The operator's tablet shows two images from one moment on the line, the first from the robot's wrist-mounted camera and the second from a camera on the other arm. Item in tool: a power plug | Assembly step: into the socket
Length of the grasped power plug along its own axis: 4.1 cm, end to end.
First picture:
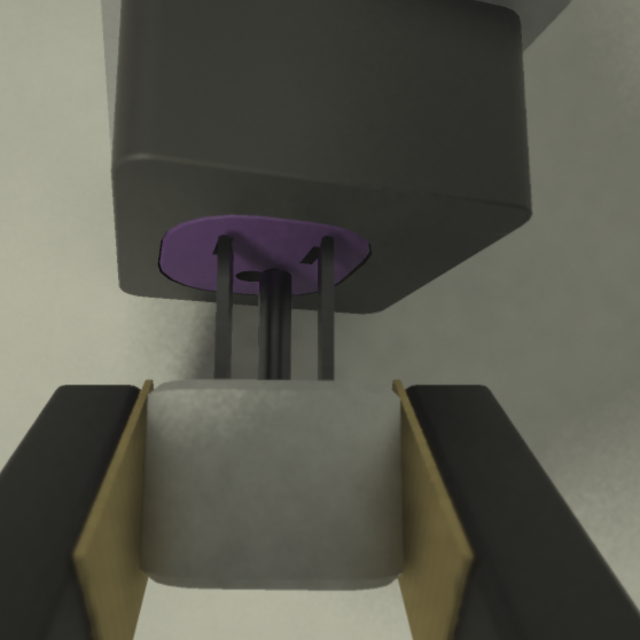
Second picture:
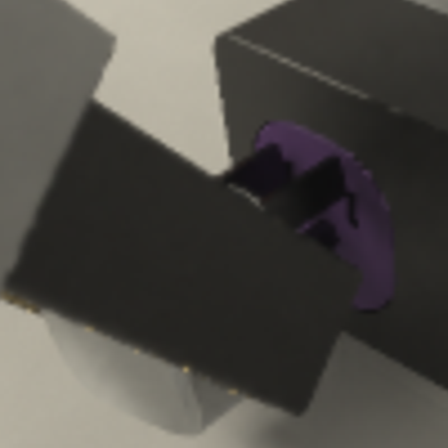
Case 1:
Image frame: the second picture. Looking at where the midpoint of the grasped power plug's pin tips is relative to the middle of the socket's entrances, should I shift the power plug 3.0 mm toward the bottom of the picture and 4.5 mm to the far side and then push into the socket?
No. Twist the power plug 14 degrees clockwise, as seen from its rear end. Then make that move, and slide it straight in.
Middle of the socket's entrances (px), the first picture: [260, 263]
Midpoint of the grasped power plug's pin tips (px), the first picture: [275, 258]
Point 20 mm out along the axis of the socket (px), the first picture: [258, 399]
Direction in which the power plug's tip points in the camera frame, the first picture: [0.01, -0.99, 0.15]
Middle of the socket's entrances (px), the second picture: [323, 220]
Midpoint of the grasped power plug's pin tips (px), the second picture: [320, 197]
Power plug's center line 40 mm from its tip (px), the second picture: [108, 338]
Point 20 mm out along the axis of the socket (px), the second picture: [227, 285]
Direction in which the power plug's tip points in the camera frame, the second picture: [0.60, -0.54, 0.59]
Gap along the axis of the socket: 1.0 mm
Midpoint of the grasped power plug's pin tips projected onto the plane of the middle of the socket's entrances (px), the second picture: [325, 194]
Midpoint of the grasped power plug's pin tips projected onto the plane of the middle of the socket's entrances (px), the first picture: [275, 251]
